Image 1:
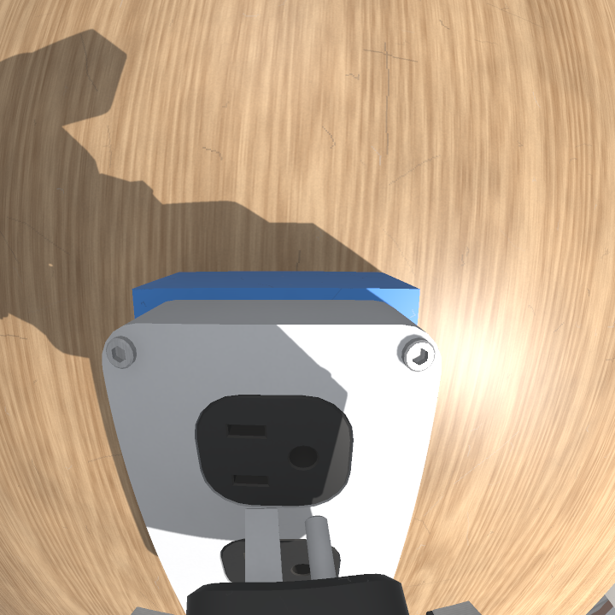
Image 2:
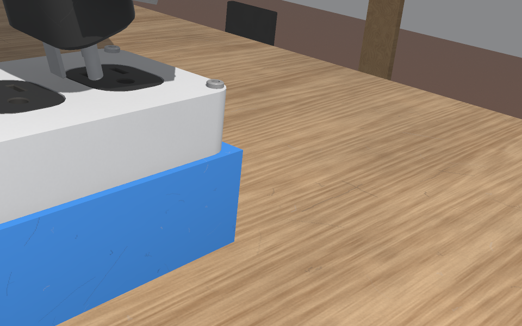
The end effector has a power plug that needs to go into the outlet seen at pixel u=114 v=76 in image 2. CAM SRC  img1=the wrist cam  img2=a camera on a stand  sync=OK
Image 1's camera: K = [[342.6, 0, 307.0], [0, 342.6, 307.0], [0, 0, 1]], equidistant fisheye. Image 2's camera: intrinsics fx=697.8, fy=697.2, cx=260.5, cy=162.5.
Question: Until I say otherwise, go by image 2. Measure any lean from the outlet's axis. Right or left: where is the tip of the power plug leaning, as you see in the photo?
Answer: right

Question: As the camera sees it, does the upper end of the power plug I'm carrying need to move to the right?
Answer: Yes

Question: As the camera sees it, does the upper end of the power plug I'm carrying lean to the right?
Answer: No

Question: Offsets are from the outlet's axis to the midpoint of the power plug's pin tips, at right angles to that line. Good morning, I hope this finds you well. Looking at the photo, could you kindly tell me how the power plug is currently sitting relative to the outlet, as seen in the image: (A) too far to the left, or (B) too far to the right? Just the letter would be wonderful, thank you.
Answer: A

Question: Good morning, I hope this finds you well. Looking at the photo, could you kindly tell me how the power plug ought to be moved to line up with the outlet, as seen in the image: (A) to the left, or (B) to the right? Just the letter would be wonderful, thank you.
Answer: B

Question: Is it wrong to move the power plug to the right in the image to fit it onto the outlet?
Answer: No

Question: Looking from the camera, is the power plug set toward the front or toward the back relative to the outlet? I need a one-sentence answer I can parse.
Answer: It is set toward the front.

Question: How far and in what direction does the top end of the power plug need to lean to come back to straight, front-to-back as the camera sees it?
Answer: 14.1° away from the camera

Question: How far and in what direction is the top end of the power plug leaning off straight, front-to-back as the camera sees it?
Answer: 14.1° toward the camera

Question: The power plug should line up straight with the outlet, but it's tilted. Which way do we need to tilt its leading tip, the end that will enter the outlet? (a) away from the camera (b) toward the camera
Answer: b
